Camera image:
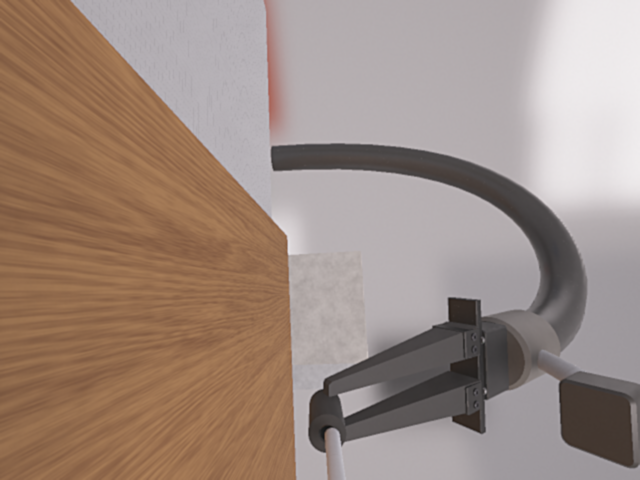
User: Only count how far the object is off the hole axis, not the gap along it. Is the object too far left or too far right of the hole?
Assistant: right

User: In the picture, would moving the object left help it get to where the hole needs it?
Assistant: Yes
